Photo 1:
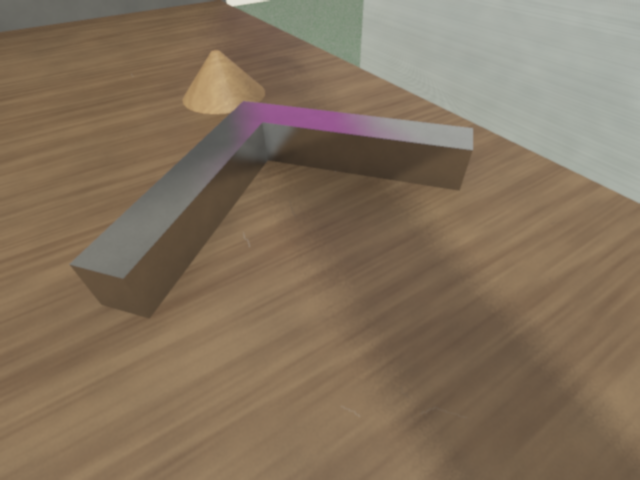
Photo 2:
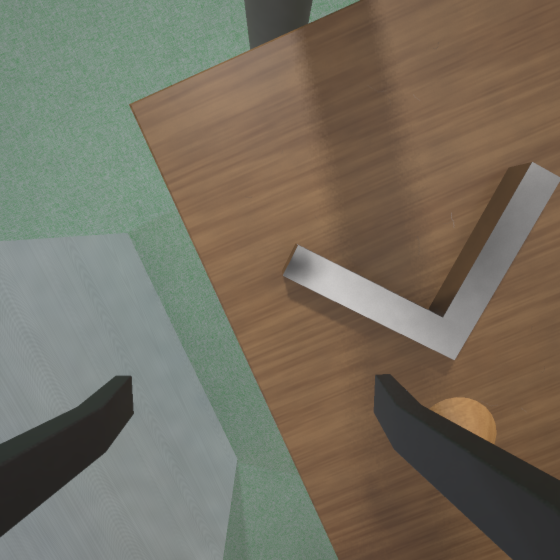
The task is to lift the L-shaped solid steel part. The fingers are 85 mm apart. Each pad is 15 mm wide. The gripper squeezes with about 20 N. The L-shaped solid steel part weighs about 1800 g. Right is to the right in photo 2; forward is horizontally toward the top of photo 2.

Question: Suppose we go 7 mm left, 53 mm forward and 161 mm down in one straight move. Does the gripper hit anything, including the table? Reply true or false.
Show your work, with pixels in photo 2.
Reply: Path of the gripper's tip: [254, 394] to [254, 232]
Height above the table: 194 mm to 33 mm
Nothing is in the way.
Answer: false
